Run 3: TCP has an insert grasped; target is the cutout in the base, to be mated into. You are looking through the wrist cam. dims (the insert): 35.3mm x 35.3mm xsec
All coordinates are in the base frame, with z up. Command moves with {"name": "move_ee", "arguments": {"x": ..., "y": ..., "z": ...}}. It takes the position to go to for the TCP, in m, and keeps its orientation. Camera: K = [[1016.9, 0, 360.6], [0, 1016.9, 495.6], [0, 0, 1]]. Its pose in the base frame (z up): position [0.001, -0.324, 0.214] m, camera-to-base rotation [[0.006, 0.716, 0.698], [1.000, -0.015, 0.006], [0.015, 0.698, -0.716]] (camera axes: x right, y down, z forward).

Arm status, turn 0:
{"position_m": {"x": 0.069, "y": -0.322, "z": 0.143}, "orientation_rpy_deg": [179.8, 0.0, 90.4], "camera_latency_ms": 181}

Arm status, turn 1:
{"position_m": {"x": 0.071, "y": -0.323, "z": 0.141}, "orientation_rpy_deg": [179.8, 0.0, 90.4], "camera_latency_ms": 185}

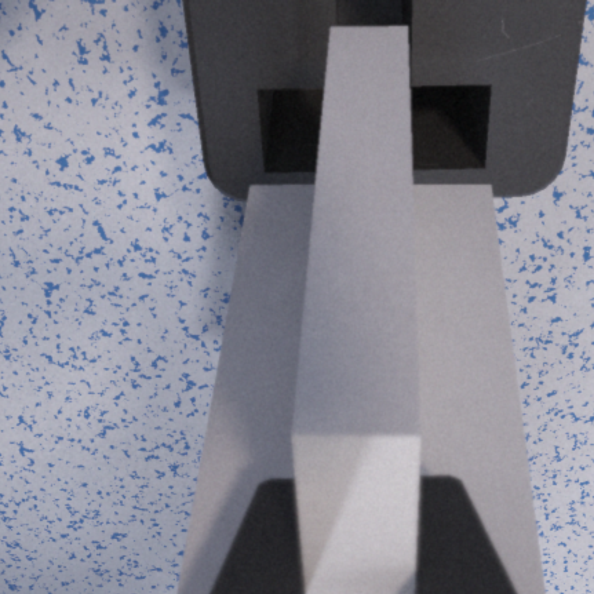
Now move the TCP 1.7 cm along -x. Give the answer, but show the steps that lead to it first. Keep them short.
Now at {"x": 0.071, "y": -0.323, "z": 0.141}
Move by {"x": -0.017, "y": 0.000, "z": 0.000}
x: 0.071 - 0.017 = 0.054
y: -0.323 + 0.000 = -0.323
z: 0.141 + 0.000 = 0.141
Final answer: {"name": "move_ee", "arguments": {"x": 0.054, "y": -0.323, "z": 0.141}}
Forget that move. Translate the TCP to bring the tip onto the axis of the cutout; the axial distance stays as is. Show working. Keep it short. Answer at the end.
Now at {"x": 0.071, "y": -0.323, "z": 0.141}
Move by {"x": -0.006, "y": 0.001, "z": 0.000}
x: 0.071 - 0.006 = 0.065
y: -0.323 + 0.001 = -0.322
z: 0.141 + 0.000 = 0.141
Final answer: {"name": "move_ee", "arguments": {"x": 0.065, "y": -0.322, "z": 0.141}}
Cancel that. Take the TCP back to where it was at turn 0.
{"name": "move_ee", "arguments": {"x": 0.069, "y": -0.322, "z": 0.143}}
